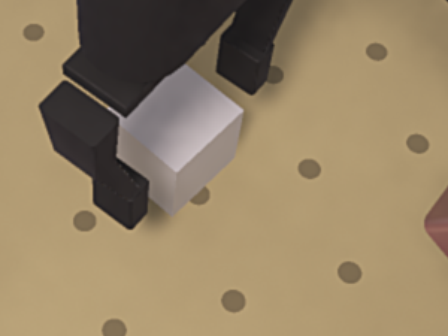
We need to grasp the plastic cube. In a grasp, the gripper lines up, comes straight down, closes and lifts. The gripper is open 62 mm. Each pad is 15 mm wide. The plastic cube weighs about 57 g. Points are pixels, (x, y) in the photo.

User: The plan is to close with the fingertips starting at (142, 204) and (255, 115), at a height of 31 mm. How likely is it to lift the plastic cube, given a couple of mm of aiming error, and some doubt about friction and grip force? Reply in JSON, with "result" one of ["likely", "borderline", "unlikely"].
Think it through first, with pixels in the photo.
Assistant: Way in: clear.
The fingers overlap it by 9 mm from their tips.
Width at the pads: 39 mm
Once gripped, the pads press on it head-on.
Weight: about 57 g
Center of mass: (171, 135), 18 mm horizontally from the middle of where it's gripped
The pads can hold that.
Answer: {"result": "likely"}
